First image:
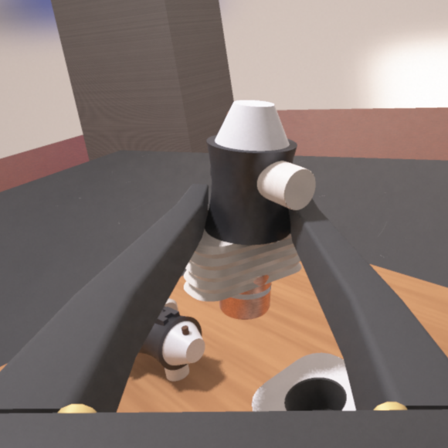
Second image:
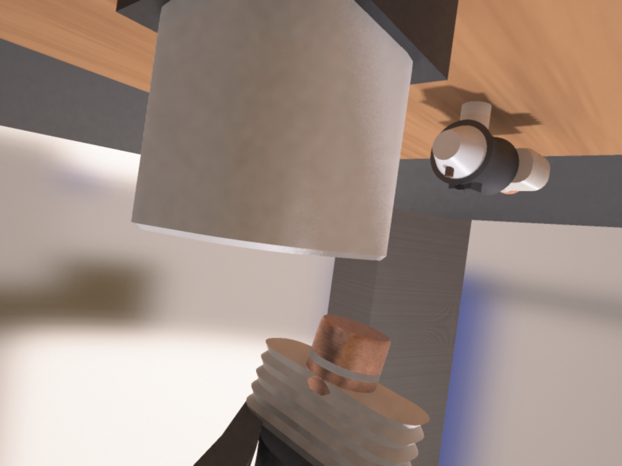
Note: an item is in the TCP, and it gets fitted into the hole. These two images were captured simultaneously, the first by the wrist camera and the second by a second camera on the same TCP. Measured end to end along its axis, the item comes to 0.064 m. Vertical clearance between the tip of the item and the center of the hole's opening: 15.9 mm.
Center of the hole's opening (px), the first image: (315, 398)
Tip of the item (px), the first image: (244, 306)
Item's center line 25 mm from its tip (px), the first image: (248, 232)
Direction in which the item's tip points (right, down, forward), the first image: [-0.08, 0.96, 0.26]
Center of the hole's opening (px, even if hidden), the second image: (273, 245)
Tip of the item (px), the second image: (356, 327)
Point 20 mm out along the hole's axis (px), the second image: (255, 375)
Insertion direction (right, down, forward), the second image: [0.14, -0.99, 0.01]
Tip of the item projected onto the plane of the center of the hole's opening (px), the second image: (366, 254)
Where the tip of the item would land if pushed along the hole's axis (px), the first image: (251, 349)
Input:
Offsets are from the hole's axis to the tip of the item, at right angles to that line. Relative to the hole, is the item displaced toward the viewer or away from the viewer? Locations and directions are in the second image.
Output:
Away from the viewer
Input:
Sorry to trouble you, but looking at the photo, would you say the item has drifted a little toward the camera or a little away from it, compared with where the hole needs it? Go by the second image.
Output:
away
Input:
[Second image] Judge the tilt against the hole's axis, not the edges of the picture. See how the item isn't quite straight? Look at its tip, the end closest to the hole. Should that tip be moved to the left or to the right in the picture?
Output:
Left
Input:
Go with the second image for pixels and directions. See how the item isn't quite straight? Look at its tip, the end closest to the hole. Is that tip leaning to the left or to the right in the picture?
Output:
Right
